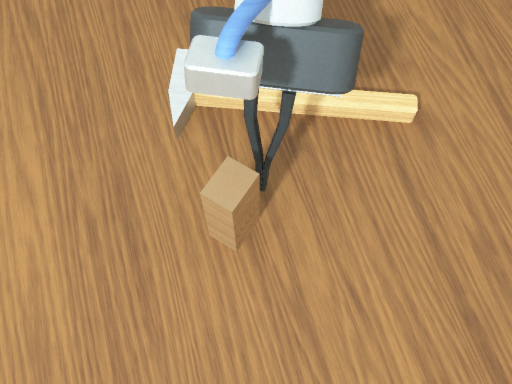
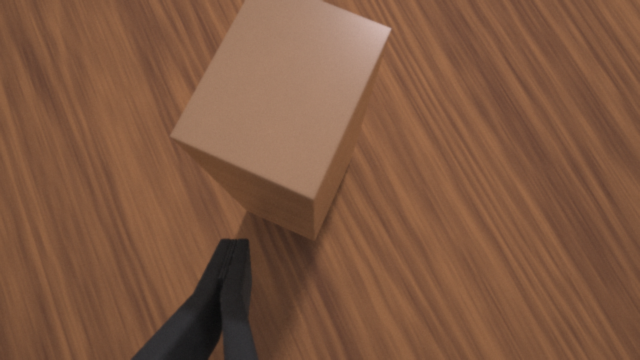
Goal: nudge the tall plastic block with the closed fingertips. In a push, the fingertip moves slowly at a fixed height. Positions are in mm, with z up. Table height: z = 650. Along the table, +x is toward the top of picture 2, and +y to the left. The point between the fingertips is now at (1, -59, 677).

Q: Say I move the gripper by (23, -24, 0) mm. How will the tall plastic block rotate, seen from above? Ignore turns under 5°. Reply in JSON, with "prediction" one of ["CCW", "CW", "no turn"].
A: {"prediction": "CCW"}
